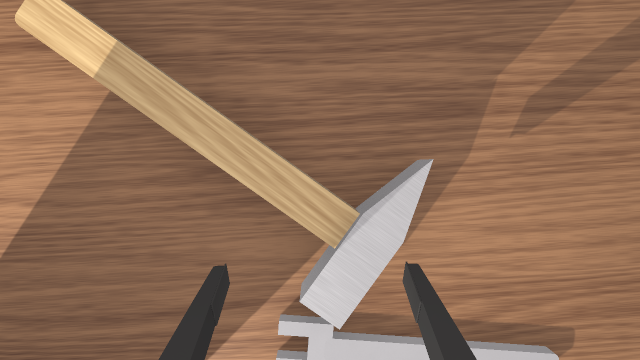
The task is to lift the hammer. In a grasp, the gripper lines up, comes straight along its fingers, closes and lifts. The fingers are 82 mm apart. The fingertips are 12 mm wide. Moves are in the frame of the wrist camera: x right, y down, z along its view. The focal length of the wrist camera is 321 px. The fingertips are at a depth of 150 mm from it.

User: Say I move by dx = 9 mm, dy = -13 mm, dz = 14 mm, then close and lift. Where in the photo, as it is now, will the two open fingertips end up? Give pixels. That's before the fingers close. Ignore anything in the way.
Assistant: (253, 241) and (414, 239)

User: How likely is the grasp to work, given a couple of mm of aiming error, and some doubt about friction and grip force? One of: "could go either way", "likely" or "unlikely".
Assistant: unlikely

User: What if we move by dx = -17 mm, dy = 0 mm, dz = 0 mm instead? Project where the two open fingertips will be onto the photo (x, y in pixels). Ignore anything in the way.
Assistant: (192, 273) and (367, 271)
